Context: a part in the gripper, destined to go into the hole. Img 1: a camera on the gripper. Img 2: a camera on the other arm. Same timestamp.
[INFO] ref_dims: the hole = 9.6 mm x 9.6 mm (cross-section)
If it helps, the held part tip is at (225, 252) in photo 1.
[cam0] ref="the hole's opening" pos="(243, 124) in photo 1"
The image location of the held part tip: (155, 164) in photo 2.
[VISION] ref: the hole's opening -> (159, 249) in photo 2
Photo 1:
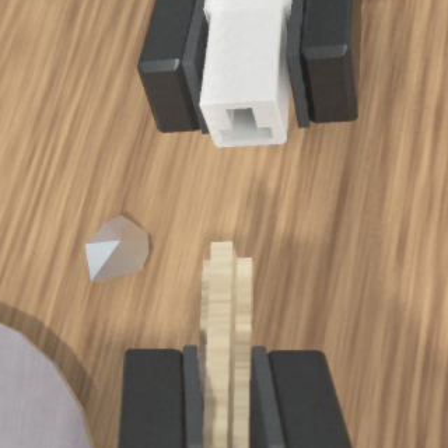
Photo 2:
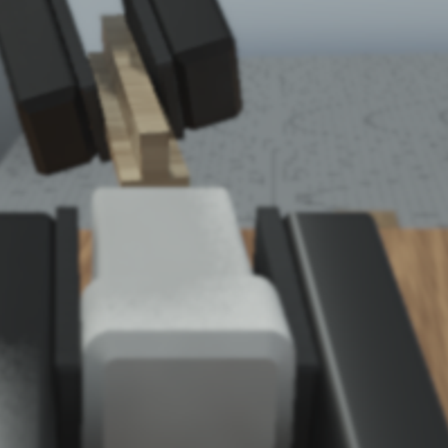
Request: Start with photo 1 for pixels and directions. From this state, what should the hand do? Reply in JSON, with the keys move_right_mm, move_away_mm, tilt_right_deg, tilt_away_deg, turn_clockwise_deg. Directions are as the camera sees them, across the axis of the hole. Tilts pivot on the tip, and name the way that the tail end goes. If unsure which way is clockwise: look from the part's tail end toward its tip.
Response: {"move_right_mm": 1.0, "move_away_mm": -1.4, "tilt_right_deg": -3, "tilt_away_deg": 0, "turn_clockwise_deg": -3}
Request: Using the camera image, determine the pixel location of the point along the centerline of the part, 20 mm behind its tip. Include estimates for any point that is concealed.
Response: (222, 362)
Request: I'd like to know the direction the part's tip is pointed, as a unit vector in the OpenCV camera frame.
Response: [0.06, -0.87, 0.50]
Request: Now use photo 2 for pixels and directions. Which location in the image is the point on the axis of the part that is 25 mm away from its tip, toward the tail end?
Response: (133, 101)
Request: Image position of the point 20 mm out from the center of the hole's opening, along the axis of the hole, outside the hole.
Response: (147, 176)
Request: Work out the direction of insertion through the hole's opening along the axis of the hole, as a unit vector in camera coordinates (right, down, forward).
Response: [0.00, 0.28, -0.96]
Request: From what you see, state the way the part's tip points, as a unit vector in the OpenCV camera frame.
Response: [0.05, 0.26, -0.96]
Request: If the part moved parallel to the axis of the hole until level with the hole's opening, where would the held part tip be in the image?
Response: (172, 258)
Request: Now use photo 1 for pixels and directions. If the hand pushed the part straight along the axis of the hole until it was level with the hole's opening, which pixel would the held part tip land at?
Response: (237, 128)
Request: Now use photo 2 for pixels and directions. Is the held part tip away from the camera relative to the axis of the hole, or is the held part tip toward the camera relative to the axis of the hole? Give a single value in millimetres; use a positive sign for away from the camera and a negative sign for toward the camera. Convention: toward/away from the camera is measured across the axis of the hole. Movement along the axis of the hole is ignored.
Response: 1
